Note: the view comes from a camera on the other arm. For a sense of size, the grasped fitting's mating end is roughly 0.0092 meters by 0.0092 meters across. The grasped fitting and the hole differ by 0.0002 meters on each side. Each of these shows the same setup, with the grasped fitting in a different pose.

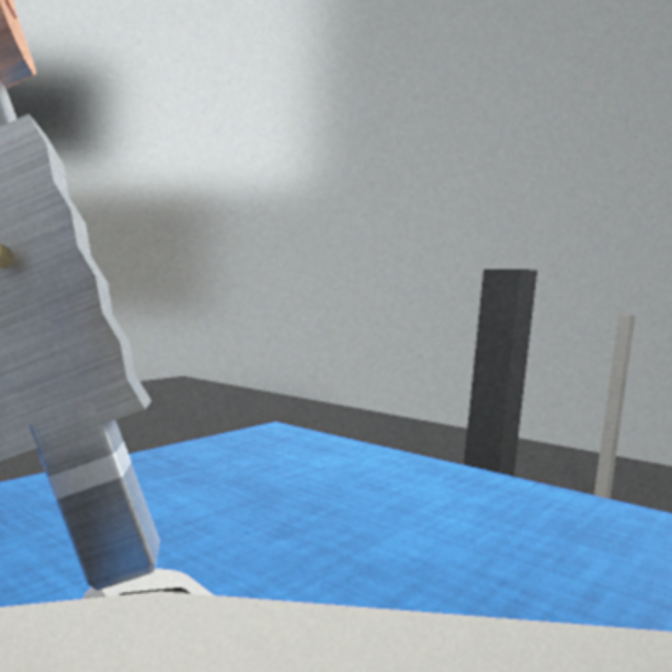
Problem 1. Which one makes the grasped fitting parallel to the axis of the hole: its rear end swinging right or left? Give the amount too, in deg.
right, 19°
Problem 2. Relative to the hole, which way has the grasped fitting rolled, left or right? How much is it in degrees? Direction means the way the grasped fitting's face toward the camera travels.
left, 23°
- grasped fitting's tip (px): (128, 570)
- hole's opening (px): (160, 600)
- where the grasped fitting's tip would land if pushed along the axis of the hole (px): (128, 603)

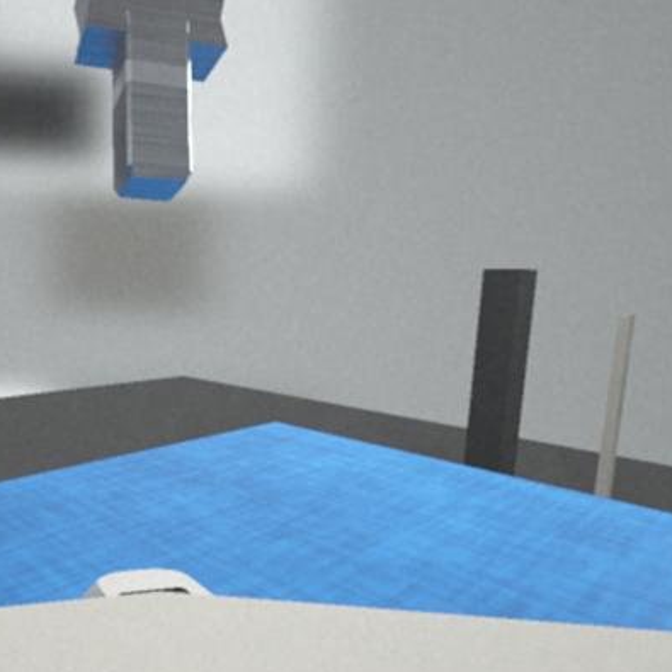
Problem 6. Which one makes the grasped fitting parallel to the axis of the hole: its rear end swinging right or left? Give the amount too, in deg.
0°
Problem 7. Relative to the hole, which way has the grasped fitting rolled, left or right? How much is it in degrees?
0°
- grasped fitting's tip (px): (151, 189)
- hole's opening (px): (160, 600)
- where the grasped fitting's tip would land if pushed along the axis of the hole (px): (161, 600)

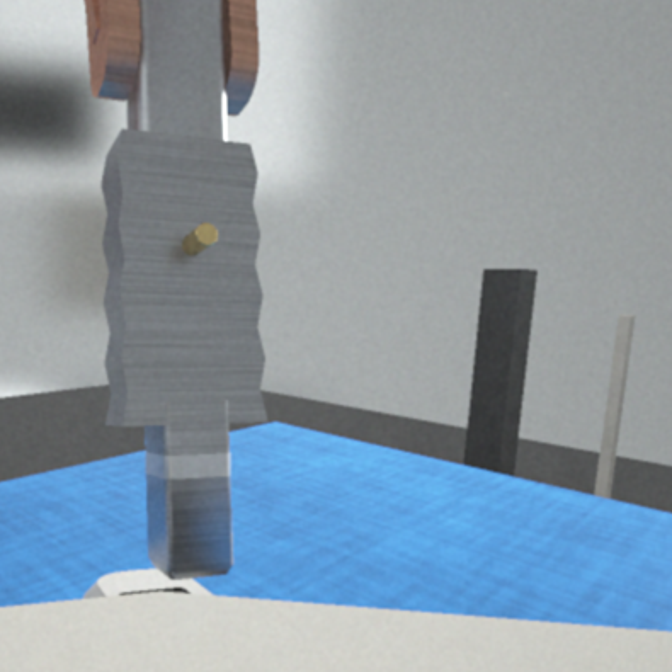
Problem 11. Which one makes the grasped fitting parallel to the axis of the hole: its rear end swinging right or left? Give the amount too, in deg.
0°
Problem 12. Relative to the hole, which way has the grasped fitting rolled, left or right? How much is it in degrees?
right, 2°
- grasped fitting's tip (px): (189, 569)
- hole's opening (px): (160, 600)
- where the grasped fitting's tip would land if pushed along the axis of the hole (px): (190, 598)

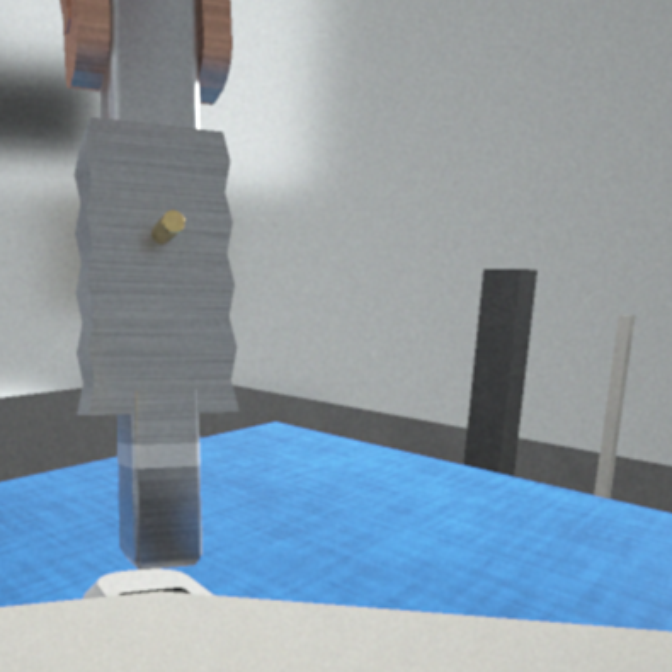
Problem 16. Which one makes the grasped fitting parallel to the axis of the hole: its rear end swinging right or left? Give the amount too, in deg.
0°
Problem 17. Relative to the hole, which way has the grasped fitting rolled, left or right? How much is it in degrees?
0°
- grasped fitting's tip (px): (159, 560)
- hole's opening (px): (160, 600)
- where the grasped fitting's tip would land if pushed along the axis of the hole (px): (160, 600)

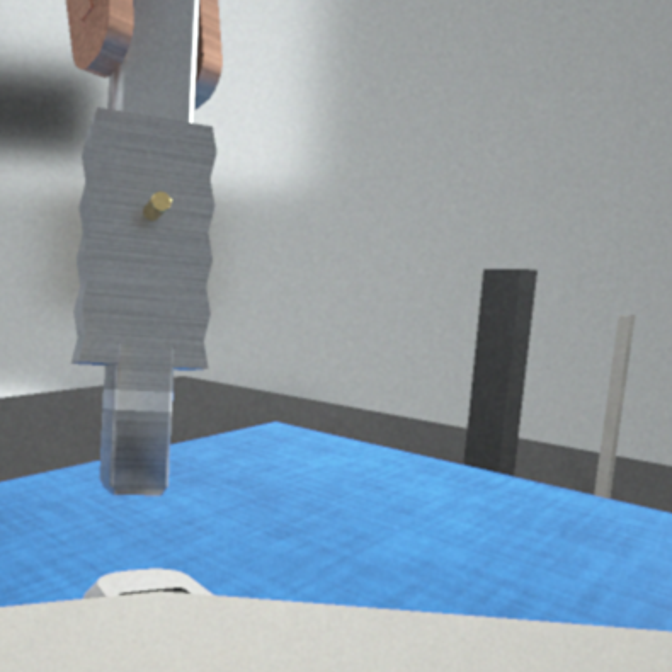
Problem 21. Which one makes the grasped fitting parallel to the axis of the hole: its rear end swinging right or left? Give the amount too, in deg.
left, 4°
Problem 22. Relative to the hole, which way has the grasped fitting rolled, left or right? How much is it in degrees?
left, 1°
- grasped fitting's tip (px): (132, 491)
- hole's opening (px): (160, 600)
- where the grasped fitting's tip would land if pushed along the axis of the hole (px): (134, 573)

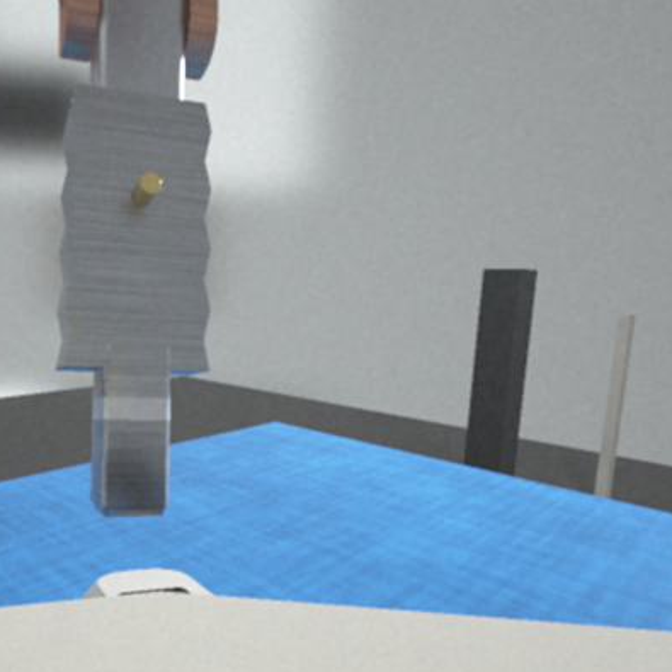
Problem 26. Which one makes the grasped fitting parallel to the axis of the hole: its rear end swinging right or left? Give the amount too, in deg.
left, 2°
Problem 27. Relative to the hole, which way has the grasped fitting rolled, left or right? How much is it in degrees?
left, 1°
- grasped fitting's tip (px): (127, 512)
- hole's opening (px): (160, 600)
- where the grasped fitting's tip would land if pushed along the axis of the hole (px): (129, 595)

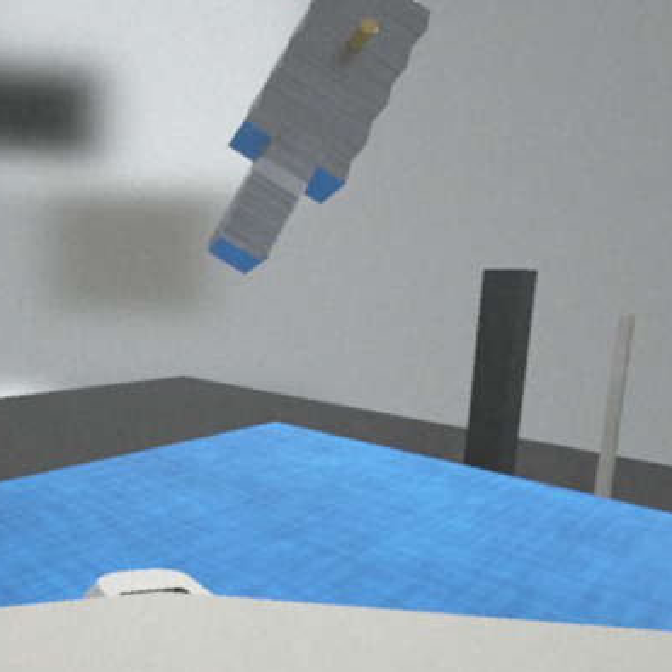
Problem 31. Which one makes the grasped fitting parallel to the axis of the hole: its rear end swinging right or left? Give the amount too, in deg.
left, 29°
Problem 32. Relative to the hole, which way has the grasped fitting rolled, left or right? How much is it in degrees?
left, 6°
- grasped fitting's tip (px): (233, 256)
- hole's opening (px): (160, 600)
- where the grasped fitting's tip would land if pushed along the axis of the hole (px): (243, 564)

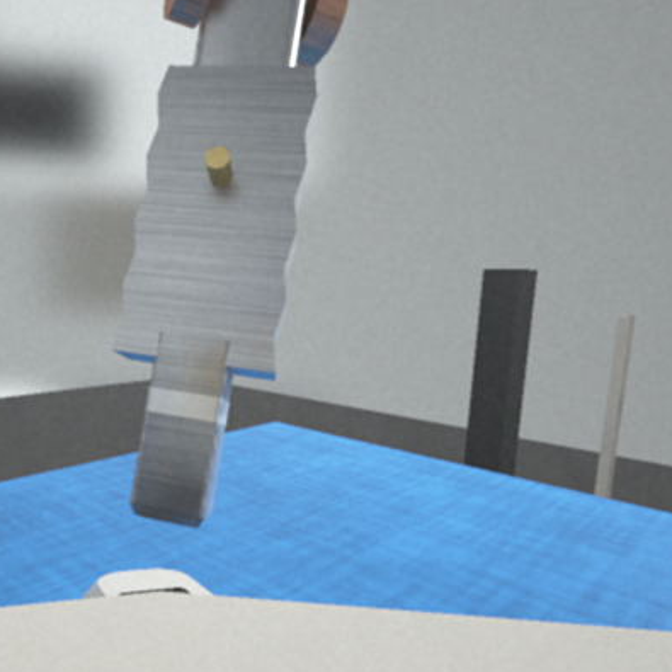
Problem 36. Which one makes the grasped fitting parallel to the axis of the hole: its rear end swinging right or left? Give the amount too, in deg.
left, 11°
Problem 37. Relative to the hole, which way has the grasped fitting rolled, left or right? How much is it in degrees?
left, 29°
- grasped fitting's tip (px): (170, 518)
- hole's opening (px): (160, 600)
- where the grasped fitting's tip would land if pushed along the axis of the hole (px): (172, 613)
